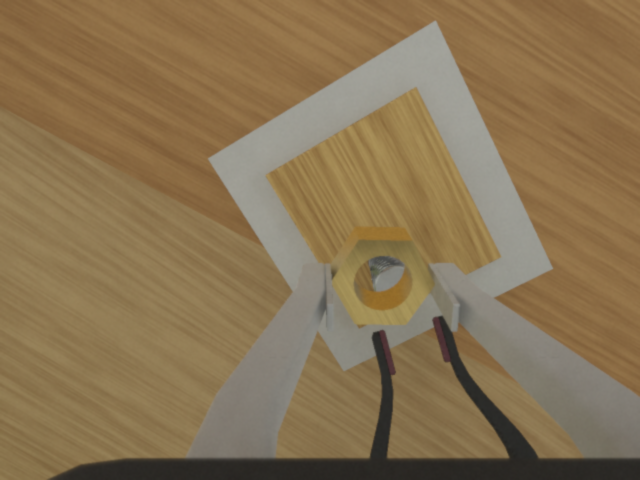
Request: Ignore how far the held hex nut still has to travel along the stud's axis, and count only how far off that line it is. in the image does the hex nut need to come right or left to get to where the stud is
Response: right

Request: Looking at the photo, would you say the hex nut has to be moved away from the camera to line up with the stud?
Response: Yes

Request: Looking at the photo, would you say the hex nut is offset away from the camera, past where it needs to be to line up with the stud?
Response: No

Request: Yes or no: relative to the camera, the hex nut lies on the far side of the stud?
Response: No
